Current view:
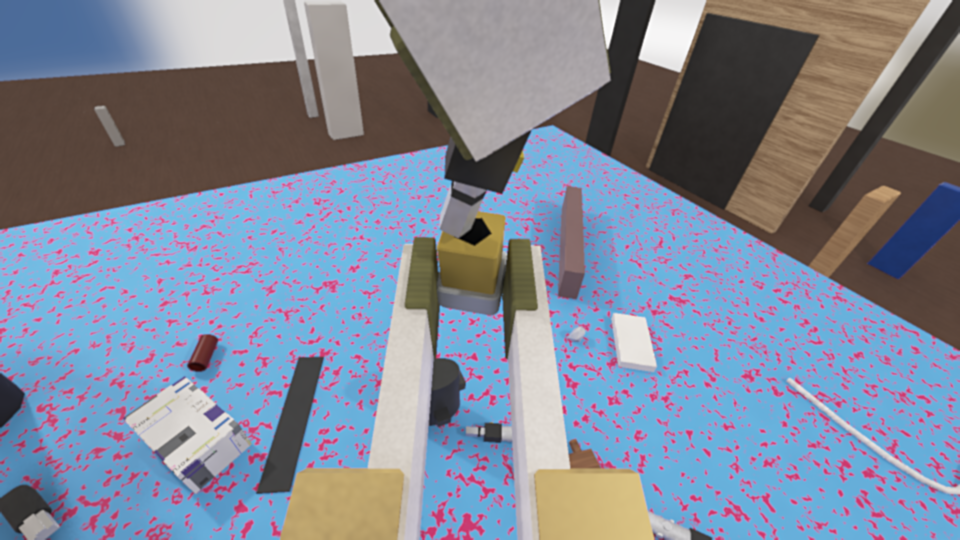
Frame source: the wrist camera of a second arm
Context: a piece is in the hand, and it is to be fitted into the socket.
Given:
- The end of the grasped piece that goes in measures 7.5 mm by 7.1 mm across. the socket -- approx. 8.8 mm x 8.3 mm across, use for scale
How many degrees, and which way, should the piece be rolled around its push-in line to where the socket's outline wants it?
11° clockwise.

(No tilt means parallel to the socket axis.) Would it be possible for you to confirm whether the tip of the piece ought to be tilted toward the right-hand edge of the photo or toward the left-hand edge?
It ought to be tilted toward the right-hand edge.

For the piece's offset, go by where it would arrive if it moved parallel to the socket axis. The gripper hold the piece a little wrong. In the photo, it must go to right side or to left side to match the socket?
Right side

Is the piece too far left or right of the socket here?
left

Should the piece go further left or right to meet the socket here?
right

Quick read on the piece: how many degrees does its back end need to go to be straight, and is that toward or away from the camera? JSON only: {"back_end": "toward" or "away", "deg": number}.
{"back_end": "toward", "deg": 7}
